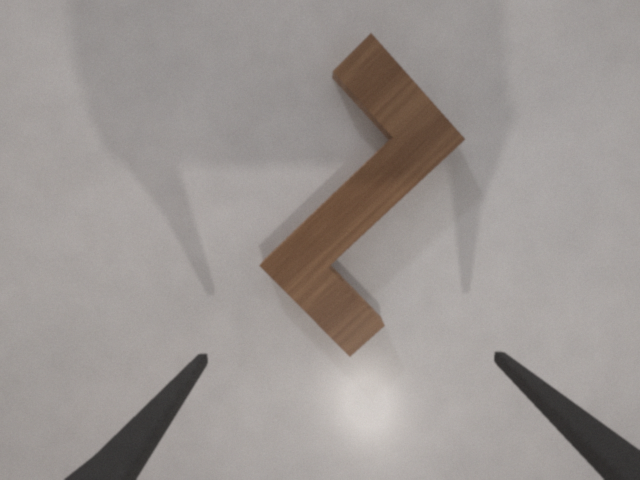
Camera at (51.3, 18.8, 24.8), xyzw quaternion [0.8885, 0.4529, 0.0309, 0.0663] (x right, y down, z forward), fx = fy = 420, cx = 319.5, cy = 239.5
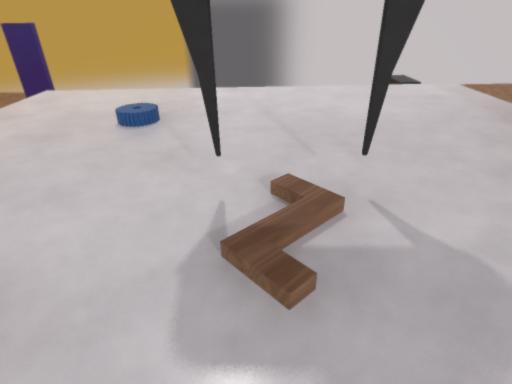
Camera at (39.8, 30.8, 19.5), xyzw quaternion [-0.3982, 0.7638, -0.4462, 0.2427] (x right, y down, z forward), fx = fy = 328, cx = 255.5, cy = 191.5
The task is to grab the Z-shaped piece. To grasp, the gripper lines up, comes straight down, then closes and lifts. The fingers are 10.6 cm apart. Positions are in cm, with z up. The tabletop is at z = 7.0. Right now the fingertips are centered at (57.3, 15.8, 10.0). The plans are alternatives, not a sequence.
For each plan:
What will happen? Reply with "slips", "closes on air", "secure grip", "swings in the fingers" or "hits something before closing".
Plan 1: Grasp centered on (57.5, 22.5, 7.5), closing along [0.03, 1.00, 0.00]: hits something before closing
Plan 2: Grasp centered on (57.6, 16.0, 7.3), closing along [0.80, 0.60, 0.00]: slips
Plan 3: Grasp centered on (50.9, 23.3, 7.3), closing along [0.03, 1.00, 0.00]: secure grip
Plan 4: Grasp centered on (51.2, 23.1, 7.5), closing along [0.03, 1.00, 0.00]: secure grip
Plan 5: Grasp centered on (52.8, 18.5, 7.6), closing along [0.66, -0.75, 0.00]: hits something before closing
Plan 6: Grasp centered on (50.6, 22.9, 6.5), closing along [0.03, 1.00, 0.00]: hits something before closing
